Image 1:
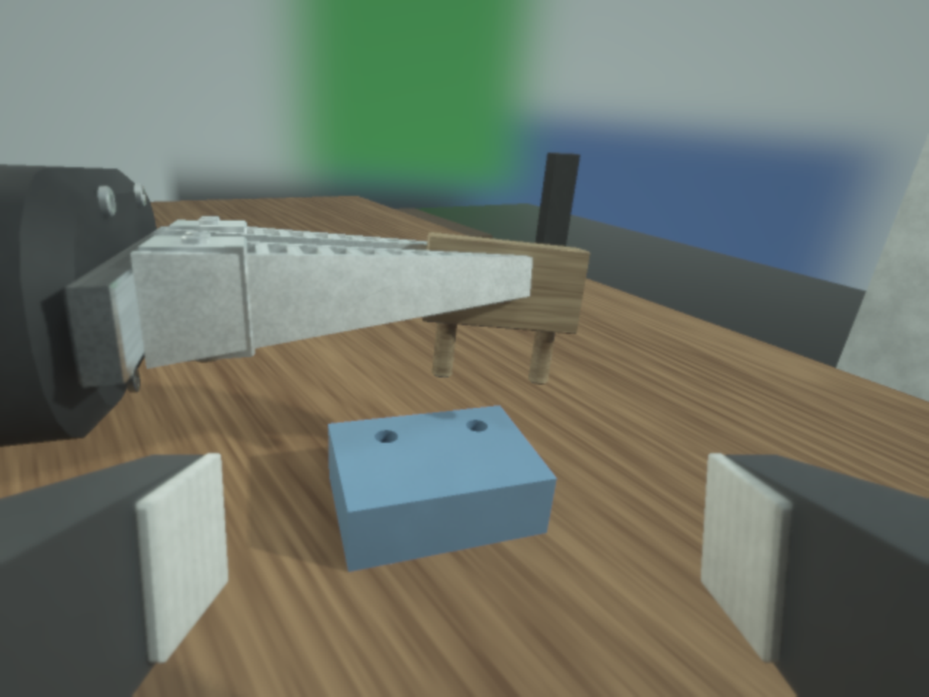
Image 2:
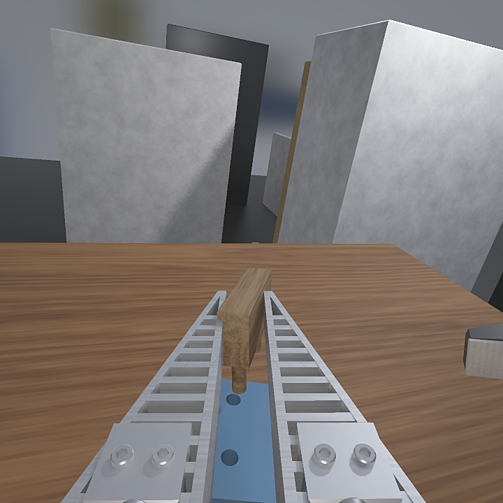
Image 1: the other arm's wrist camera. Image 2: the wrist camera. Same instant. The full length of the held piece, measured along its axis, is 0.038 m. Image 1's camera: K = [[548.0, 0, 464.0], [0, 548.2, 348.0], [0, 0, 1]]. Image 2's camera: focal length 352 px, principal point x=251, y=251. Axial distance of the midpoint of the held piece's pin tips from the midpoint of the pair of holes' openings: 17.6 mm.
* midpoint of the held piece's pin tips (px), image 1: x=490, y=378
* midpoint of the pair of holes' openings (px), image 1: x=432, y=430
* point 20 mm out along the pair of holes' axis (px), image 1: x=437, y=368
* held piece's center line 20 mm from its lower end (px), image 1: x=499, y=308
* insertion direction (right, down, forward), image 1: [-0.08, 0.91, 0.40]
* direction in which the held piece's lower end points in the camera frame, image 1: [-0.11, 0.96, 0.25]
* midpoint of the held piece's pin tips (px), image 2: x=247, y=368
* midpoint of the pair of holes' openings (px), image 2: x=231, y=426
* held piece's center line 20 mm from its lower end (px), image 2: x=247, y=327
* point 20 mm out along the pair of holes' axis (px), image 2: x=237, y=389
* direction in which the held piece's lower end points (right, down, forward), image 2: [0.00, 0.94, 0.33]
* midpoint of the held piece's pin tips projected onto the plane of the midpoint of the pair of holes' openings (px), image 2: x=242, y=399
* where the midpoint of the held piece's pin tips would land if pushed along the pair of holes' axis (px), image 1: x=484, y=432

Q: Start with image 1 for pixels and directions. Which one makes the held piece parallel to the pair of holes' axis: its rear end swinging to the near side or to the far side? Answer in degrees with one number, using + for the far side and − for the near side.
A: -9

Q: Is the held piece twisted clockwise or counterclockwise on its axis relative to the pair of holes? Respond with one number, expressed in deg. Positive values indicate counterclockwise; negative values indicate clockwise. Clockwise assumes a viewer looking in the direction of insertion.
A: -14

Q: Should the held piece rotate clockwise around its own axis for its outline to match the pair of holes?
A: no

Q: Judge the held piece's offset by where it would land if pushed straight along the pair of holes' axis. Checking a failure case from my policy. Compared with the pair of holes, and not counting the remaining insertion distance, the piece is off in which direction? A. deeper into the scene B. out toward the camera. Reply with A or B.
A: A

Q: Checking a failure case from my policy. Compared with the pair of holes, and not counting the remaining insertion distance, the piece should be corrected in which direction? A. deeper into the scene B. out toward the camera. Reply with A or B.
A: B

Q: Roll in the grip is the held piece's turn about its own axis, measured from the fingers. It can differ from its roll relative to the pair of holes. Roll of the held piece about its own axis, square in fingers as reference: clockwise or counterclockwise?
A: clockwise

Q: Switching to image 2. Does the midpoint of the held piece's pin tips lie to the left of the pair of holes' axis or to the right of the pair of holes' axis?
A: right

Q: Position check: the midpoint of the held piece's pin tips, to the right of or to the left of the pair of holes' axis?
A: right
